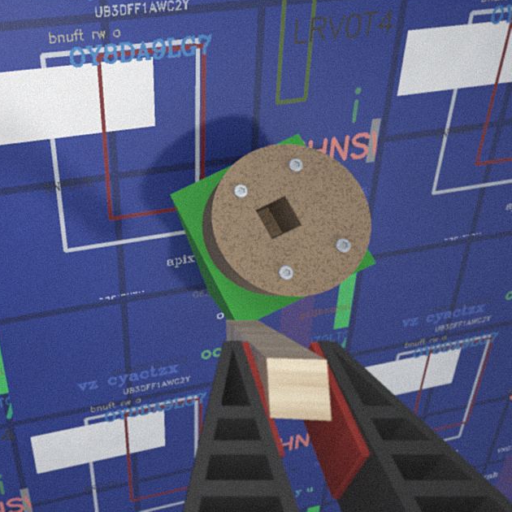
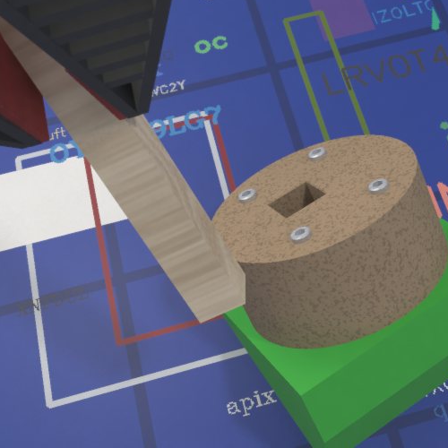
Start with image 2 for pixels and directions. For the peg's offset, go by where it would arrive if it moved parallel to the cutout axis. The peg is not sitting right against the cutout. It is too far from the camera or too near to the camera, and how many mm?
Too near to the camera, by 35.0 mm.
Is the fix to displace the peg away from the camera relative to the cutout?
Yes
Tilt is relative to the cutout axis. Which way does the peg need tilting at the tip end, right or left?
Left
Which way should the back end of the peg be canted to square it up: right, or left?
It should be canted right.
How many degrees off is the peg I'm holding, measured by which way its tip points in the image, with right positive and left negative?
5°
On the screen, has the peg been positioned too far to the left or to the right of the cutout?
It has been positioned too far to the left.
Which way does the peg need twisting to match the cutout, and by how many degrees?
Counterclockwise, 25°
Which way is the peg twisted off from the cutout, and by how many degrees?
Clockwise, 25°
